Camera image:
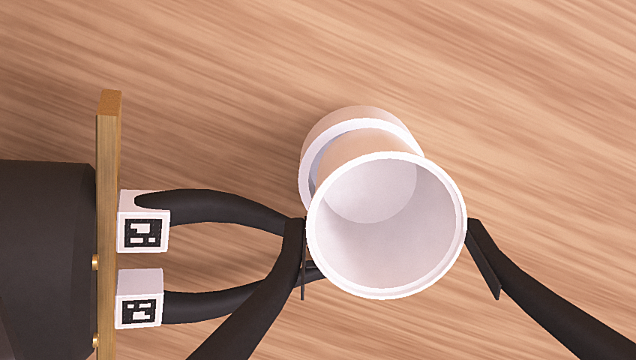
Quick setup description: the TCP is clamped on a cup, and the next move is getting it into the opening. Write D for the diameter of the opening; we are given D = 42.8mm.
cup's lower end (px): [367, 177]
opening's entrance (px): [362, 181]
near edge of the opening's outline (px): [349, 130]
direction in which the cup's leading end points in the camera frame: [-0.01, -0.31, 0.95]
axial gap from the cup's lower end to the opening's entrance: 1.5 mm
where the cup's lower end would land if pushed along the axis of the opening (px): [367, 176]
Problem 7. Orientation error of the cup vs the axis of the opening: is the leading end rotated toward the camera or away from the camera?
away
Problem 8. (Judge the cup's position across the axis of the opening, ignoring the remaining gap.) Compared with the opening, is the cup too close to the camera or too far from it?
Too close
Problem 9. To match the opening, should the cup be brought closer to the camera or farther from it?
Farther
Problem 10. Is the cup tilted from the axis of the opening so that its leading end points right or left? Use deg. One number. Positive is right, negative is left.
-1
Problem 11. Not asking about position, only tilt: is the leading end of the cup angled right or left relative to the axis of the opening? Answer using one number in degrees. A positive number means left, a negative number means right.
1
